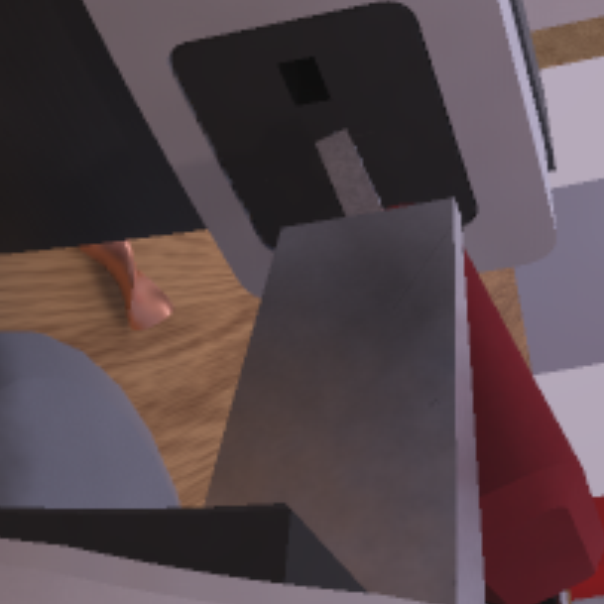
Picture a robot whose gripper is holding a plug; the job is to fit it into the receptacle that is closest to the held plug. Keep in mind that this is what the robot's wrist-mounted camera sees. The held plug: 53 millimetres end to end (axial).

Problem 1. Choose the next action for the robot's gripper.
Tilt the plug's back end 22 deg left and 2 deg toward the camera, pivoting on its leading end. Shift the plug 4.9 mm left and 1.0 mm toward the camera. Then slide it straight in.

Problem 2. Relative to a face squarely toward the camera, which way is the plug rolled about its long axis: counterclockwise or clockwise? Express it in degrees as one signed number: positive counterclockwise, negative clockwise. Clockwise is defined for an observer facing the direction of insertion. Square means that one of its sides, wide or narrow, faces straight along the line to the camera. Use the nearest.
2
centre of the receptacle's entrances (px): [330, 143]
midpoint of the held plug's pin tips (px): [362, 198]
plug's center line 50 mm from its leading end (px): [526, 544]
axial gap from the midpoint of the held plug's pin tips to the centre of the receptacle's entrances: 8.8 mm
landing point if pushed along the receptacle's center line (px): [365, 152]
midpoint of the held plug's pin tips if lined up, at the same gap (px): [325, 189]
